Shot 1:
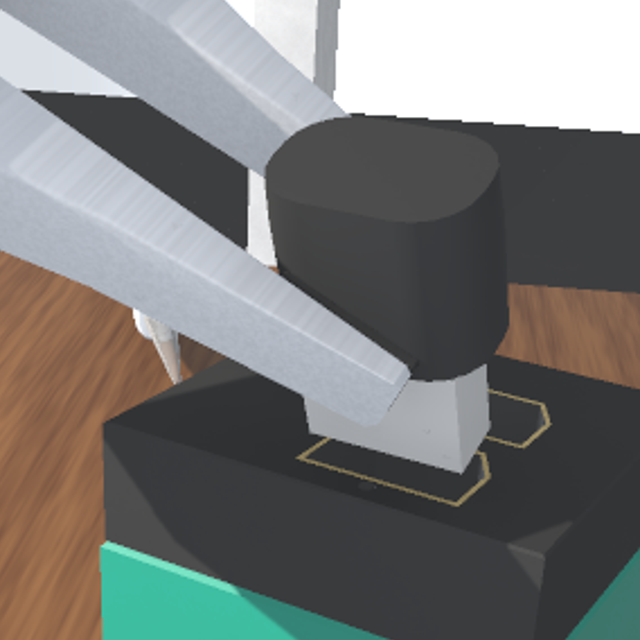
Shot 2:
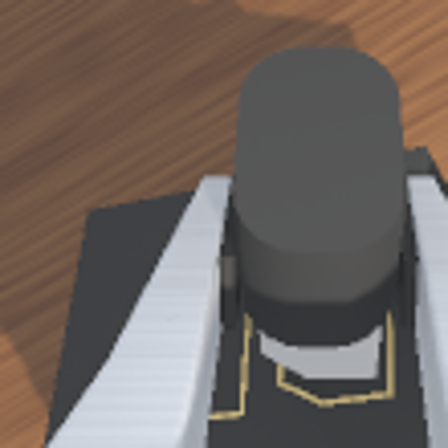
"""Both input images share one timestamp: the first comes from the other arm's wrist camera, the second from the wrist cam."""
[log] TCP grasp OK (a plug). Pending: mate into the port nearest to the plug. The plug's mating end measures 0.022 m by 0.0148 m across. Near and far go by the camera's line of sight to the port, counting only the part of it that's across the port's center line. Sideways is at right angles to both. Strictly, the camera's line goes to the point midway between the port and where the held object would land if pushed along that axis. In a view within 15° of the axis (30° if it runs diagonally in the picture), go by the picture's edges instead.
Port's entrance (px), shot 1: [403, 459]
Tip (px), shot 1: [408, 417]
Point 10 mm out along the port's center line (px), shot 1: [409, 390]
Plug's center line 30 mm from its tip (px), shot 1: [386, 228]
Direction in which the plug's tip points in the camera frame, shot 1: [0.13, 0.68, 0.72]
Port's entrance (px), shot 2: [335, 319]
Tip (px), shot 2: [318, 299]
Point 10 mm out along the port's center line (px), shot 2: [308, 289]
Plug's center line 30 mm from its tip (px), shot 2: [319, 183]
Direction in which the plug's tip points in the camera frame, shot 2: [-0.04, 0.63, 0.77]
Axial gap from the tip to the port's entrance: 6.3 mm
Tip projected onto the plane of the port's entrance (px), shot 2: [335, 317]
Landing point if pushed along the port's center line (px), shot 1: [405, 459]

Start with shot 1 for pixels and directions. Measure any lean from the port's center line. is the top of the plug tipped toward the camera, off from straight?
yes

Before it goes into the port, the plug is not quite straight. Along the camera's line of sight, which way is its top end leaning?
Toward the camera

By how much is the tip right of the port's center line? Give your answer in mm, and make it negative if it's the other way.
+0.2

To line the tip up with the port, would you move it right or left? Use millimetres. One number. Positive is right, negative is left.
-0.2

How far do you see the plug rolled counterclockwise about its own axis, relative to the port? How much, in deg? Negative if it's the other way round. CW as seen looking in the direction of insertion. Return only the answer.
+1.4

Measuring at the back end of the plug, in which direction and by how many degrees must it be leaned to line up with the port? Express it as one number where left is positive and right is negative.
-8.6°

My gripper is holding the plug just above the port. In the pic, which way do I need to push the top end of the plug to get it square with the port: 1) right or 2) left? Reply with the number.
1
